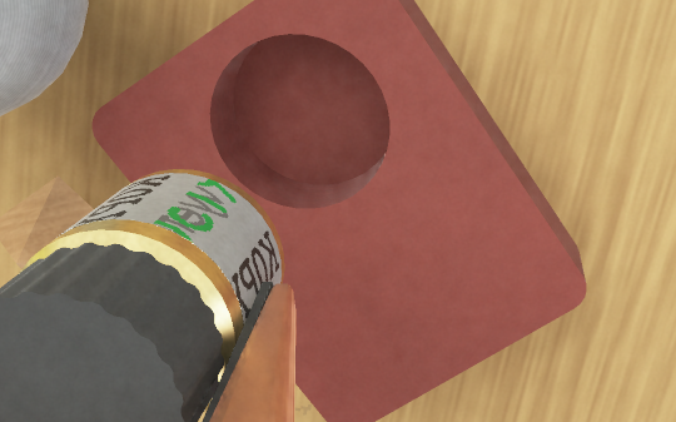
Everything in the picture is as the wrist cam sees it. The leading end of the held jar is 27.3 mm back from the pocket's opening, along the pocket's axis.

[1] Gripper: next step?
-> Shift the held jar 9 mm to the right and 11 mm toward the top of the picture. Then push it straight in.
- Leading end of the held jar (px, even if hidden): (196,252)
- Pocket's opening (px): (300,124)
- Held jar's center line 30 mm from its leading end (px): (97,363)
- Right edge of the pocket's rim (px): (389,124)
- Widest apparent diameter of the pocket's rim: 184 px
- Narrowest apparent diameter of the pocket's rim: 169 px
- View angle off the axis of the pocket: 19°
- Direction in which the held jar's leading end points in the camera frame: [0.02, -0.32, 0.95]
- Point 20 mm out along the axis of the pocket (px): (268,159)
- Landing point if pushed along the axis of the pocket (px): (251,189)
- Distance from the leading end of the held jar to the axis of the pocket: 15 mm
